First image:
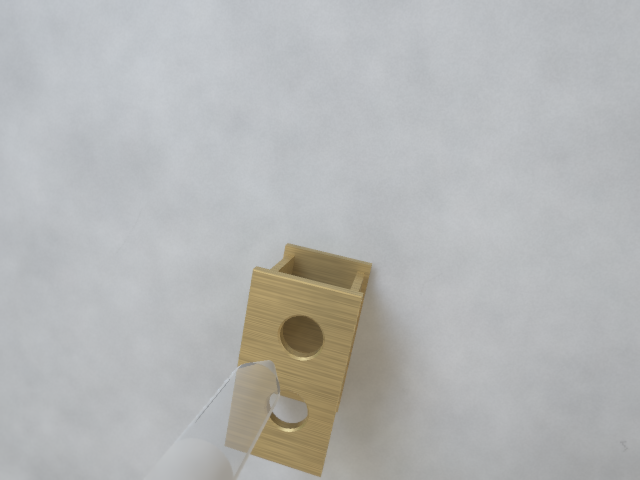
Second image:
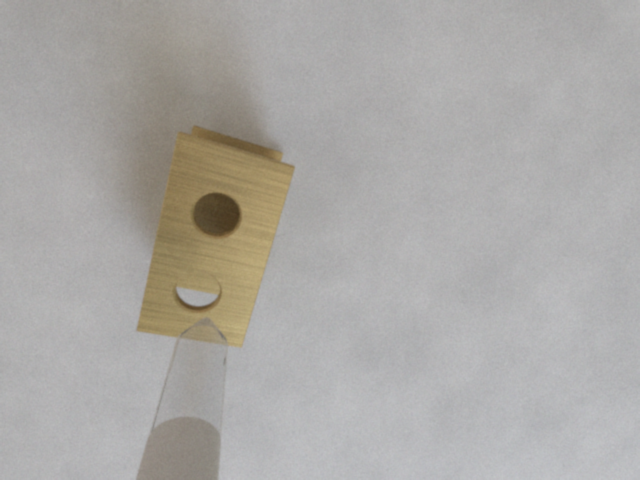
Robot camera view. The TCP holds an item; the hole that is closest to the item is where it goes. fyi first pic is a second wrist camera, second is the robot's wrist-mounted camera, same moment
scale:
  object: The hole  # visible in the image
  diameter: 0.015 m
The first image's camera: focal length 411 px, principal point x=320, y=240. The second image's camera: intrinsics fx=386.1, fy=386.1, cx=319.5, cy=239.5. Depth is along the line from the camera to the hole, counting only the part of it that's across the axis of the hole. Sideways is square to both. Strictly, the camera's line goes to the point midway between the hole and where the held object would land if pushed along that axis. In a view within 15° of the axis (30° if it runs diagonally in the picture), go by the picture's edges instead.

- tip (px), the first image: x=269, y=365
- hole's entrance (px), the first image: x=300, y=337
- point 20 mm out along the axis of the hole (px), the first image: x=284, y=367
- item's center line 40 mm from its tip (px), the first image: x=206, y=459
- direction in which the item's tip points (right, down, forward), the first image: [0.18, -0.16, 0.97]
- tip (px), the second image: x=206, y=322
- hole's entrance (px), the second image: x=197, y=292
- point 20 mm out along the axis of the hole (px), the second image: x=190, y=322
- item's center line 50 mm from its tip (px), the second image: x=179, y=474
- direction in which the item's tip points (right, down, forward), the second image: [-0.17, -0.35, 0.92]
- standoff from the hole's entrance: 20.0 mm
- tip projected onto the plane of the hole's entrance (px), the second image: x=211, y=292
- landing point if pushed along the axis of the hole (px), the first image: x=287, y=336
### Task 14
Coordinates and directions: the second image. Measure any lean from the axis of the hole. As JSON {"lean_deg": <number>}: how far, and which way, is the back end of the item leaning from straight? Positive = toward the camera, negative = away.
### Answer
{"lean_deg": -2}
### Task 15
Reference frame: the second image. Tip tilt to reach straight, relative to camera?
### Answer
2° away from the camera.
